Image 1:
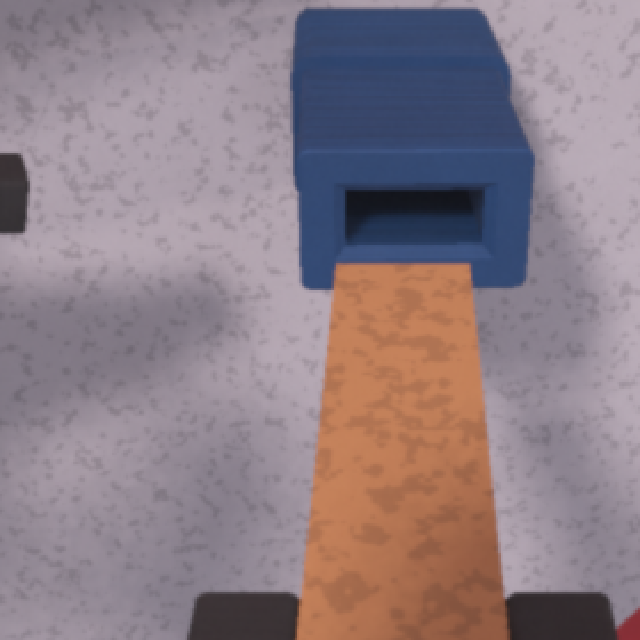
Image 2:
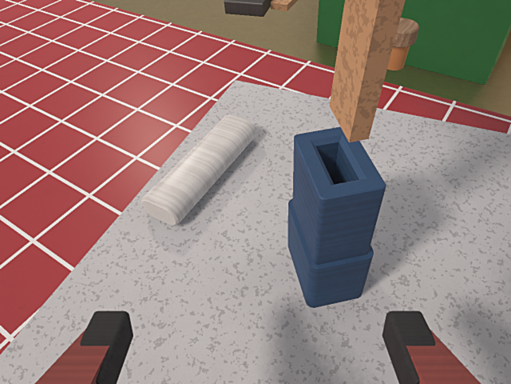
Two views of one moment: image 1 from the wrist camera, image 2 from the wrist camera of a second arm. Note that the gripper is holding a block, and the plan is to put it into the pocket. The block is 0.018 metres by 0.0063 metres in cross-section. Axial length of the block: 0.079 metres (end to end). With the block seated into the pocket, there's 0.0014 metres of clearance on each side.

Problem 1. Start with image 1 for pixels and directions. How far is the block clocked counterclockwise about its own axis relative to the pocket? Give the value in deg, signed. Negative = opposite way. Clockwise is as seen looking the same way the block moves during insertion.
1

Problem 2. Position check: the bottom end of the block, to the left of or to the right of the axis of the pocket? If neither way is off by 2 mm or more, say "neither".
Left

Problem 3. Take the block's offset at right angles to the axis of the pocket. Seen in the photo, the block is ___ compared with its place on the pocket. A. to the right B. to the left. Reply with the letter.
B

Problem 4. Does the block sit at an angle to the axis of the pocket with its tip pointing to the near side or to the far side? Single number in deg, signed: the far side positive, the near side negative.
-1

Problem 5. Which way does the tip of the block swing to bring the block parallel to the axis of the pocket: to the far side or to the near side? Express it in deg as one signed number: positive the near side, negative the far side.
-1

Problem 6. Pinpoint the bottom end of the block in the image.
[402, 284]

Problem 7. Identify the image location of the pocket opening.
[415, 222]

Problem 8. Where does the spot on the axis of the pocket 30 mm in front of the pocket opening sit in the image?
[431, 323]

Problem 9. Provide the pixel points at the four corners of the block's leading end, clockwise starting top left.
[335, 264], [469, 264], [468, 304], [337, 304]

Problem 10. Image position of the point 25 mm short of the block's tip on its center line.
[402, 390]

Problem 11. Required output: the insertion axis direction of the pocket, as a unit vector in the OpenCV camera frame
[-0.06, -0.44, 0.89]

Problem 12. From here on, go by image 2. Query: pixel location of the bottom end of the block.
[348, 122]

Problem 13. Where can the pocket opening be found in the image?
[337, 158]

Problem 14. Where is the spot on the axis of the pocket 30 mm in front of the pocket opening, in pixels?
[346, 84]

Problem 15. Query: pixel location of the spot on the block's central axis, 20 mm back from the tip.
[359, 66]

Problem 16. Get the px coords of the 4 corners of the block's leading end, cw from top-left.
[329, 106], [347, 103], [368, 139], [349, 142]

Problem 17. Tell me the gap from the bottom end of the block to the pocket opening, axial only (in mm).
18 mm

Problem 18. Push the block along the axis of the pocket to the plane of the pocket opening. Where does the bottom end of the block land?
[342, 163]

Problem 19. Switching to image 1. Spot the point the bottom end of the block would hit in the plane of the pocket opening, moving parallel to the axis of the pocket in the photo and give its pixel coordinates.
[395, 227]
